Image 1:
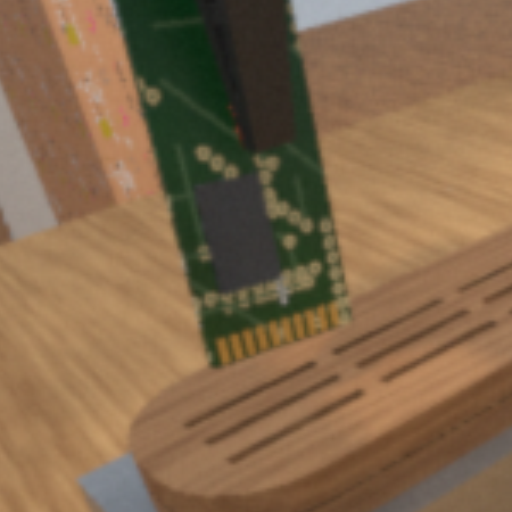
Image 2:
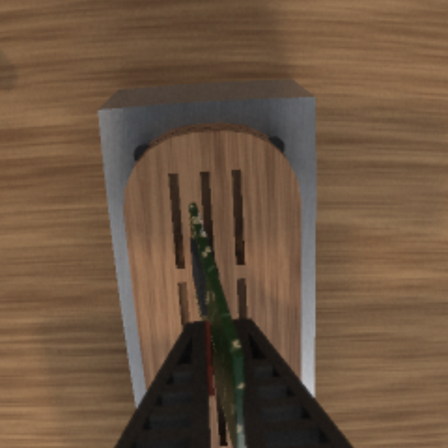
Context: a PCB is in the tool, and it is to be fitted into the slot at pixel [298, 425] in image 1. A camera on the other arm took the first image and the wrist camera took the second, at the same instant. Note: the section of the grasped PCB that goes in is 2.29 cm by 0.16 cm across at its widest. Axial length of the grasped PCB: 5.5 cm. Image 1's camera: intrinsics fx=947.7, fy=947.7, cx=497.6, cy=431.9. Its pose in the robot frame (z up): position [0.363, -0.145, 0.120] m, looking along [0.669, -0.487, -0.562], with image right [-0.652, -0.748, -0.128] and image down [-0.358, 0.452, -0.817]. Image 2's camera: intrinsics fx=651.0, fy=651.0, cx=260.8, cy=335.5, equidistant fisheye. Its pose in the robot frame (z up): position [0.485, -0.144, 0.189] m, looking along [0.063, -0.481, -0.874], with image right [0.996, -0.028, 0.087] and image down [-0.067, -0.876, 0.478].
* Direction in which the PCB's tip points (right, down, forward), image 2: [-0.21, -0.56, 0.80]
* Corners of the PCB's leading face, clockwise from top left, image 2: (188, 202), (195, 202), (202, 294), (195, 295)
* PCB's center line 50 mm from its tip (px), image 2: (234, 397)
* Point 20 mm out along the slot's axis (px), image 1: (262, 304)
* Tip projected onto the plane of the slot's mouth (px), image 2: (195, 233)
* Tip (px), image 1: (284, 344)
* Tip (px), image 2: (195, 250)

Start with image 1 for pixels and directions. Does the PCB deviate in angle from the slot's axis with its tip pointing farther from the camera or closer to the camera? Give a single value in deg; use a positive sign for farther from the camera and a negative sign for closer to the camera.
-9
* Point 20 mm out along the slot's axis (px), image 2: (173, 253)
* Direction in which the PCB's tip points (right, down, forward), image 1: [0.12, 0.90, 0.42]
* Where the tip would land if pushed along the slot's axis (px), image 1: (302, 406)
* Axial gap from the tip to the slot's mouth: 11 mm
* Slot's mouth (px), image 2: (176, 222)

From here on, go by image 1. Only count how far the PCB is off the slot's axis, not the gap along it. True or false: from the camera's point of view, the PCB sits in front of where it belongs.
False
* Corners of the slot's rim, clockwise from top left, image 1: (225, 459), (359, 388), (367, 393), (232, 465)

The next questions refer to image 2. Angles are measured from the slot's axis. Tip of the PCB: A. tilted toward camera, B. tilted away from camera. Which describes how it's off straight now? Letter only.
A
